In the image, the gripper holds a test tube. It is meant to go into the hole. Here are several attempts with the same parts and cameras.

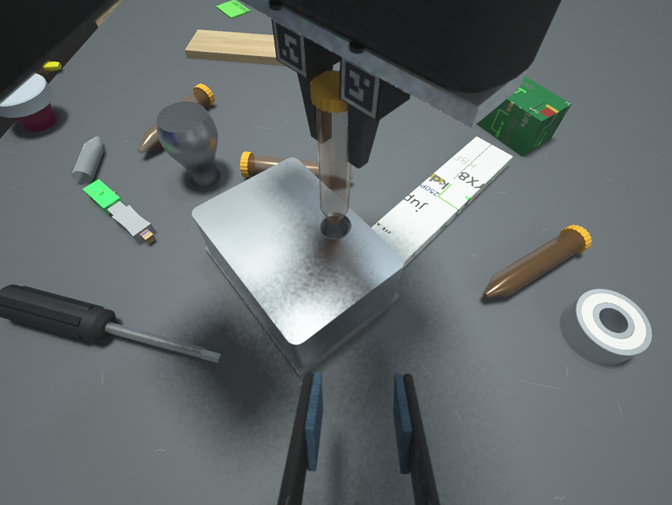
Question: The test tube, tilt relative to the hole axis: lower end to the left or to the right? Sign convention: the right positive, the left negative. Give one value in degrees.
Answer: 0

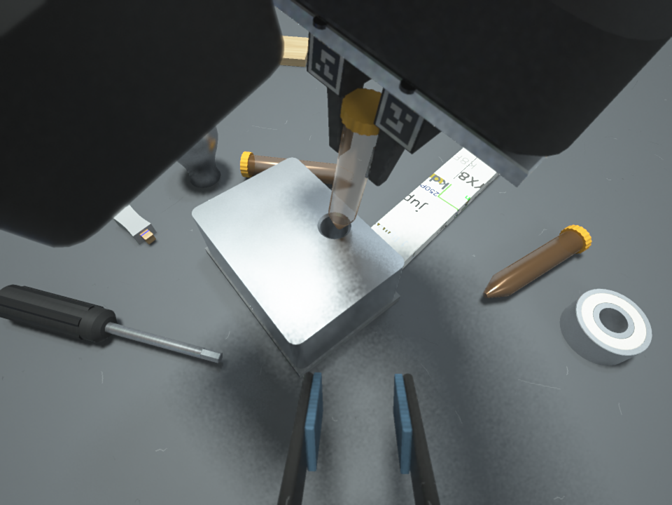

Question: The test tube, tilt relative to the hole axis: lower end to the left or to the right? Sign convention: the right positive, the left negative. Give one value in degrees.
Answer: -6

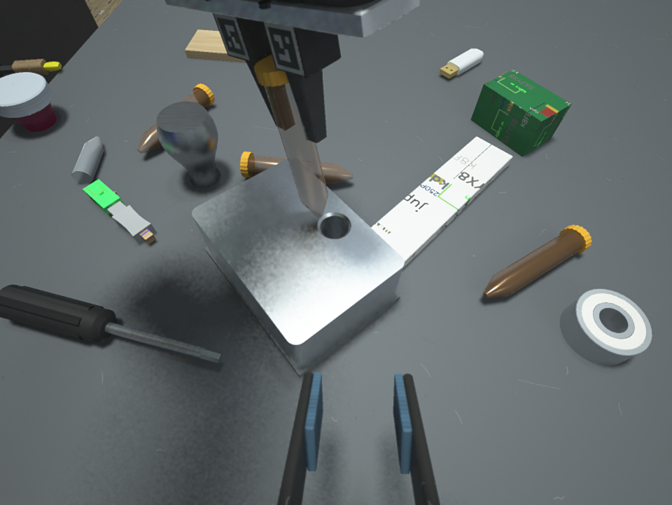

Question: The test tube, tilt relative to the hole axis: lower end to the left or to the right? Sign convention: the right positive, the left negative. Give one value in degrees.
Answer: 10

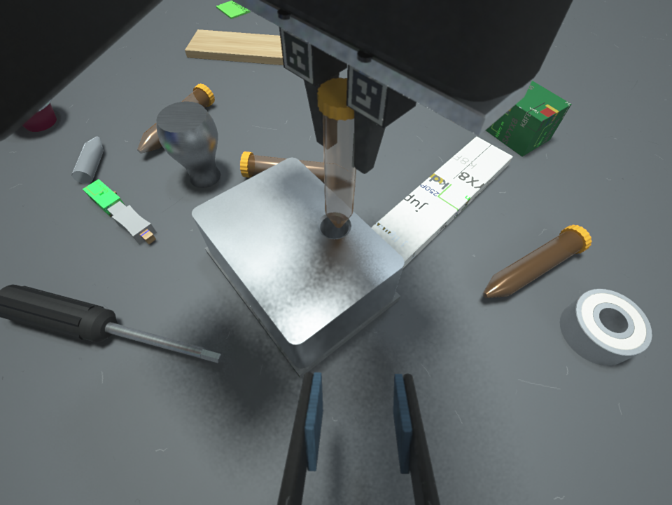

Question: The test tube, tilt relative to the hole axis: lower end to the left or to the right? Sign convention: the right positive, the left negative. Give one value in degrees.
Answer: 0

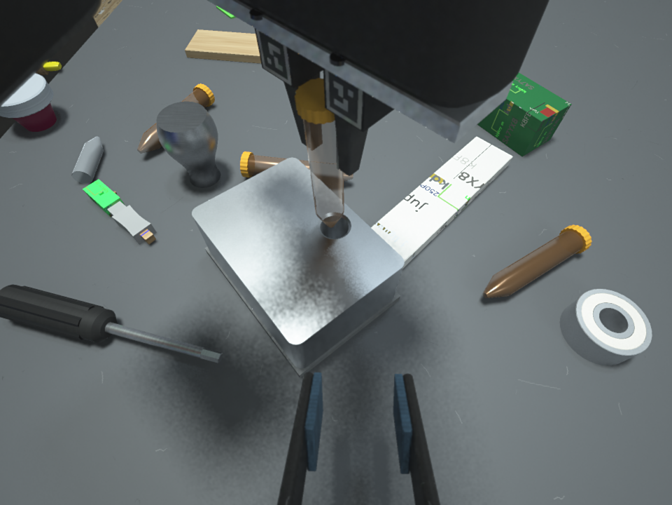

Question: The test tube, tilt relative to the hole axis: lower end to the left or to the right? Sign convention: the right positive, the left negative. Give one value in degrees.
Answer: 2

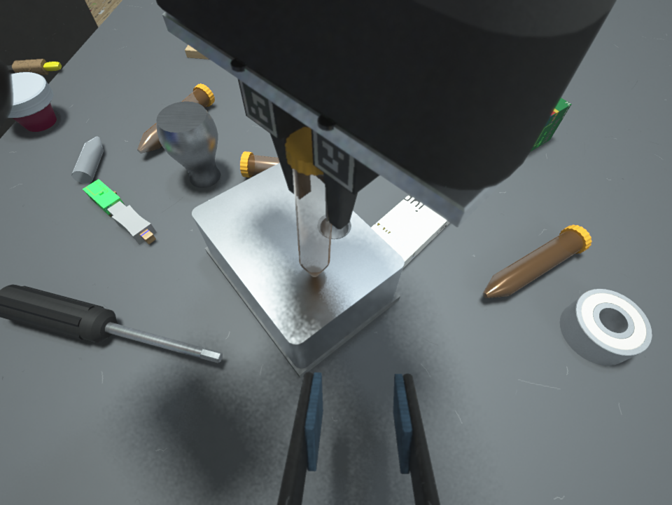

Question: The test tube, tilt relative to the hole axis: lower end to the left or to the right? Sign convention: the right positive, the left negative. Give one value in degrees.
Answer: -2

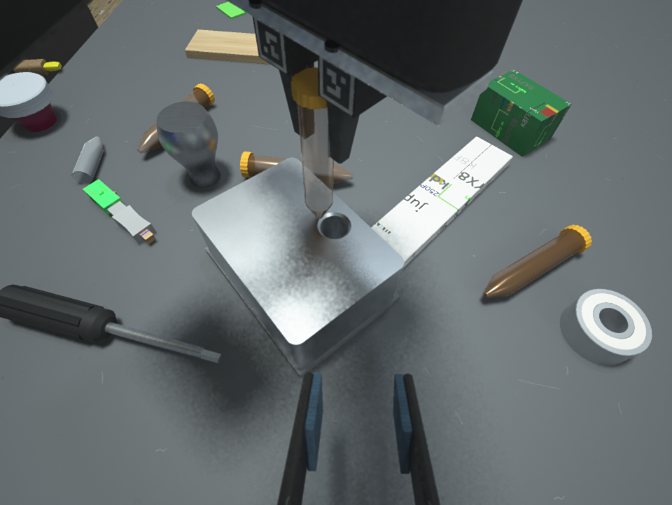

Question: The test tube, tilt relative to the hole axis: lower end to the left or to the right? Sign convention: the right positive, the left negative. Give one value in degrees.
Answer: -1

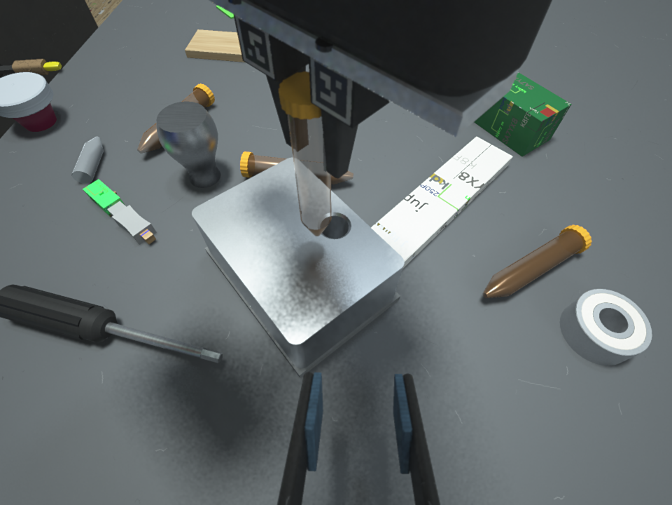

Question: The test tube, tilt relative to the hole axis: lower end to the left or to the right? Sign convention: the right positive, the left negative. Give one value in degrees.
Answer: 0
